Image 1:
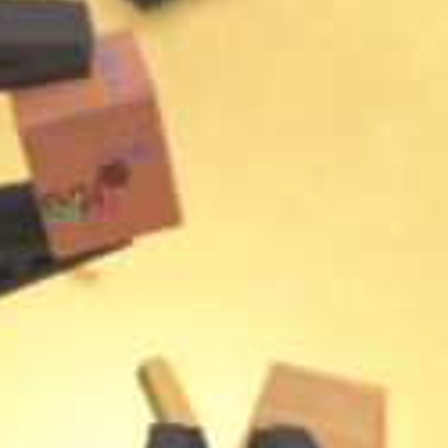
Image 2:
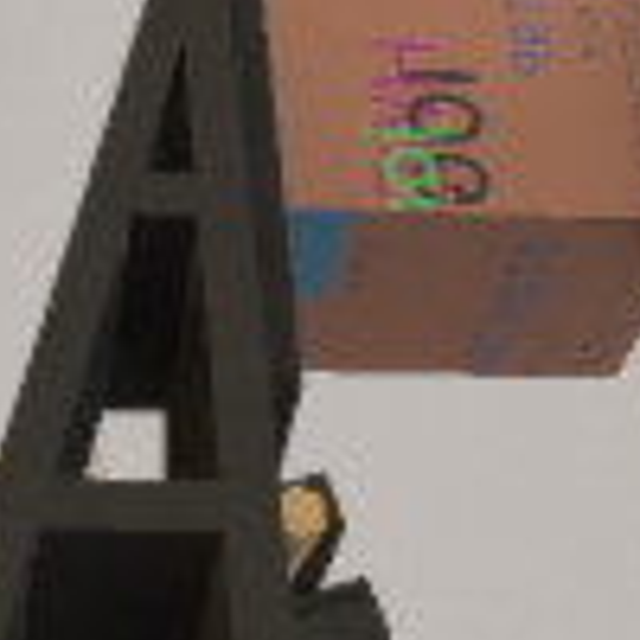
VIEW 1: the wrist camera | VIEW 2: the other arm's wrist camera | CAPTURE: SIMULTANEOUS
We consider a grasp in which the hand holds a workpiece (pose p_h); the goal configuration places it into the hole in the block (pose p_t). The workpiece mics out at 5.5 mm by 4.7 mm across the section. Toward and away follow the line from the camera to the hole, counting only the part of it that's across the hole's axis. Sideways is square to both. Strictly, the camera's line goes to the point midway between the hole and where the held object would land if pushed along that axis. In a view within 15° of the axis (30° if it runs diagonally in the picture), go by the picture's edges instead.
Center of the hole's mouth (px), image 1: (114, 177)
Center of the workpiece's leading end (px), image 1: (152, 368)
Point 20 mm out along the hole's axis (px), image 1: (135, 245)
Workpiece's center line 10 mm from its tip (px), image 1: (174, 416)
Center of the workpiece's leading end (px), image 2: (299, 513)
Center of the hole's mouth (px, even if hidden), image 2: (401, 217)
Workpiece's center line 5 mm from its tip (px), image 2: (290, 528)
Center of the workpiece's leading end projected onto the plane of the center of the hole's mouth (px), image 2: (408, 245)
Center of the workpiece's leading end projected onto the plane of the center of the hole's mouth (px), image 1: (100, 178)

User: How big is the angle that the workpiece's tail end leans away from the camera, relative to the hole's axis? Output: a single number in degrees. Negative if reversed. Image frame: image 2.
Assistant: 6
